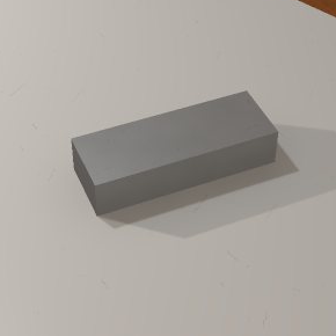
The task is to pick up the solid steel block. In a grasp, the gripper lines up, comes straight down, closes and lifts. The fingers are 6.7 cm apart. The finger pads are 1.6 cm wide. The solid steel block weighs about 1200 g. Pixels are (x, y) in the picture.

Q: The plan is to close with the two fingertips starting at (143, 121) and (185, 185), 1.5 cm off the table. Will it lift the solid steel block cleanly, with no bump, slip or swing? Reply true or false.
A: true
